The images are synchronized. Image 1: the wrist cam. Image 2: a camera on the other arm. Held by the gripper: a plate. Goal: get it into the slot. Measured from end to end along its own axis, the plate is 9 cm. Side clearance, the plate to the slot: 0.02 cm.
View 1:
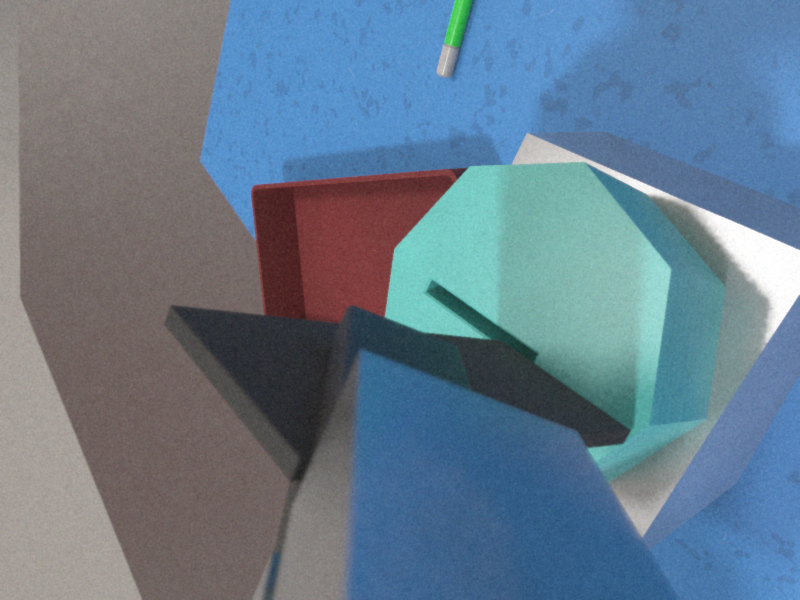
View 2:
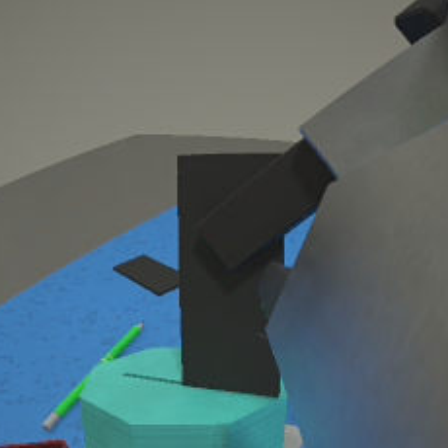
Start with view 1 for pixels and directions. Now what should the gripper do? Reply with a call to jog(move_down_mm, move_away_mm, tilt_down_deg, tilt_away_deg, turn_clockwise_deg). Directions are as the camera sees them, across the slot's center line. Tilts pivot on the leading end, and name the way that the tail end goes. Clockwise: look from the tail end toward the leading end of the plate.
jog(-15.7, 24.9, 1, -1, 1)
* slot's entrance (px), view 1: (476, 320)
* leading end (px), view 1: (558, 388)
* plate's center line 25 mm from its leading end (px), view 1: (496, 387)
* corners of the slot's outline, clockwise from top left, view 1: (430, 279), (536, 353), (529, 367), (424, 291)
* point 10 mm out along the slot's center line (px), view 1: (453, 317)
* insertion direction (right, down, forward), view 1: [0.67, 0.09, 0.74]
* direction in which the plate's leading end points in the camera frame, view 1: [0.69, 0.11, 0.72]
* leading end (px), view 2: (230, 390)
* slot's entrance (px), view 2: (165, 379)
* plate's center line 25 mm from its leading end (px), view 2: (230, 328)
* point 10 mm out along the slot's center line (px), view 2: (164, 357)
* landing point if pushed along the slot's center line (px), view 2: (230, 391)
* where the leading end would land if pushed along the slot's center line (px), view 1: (559, 388)
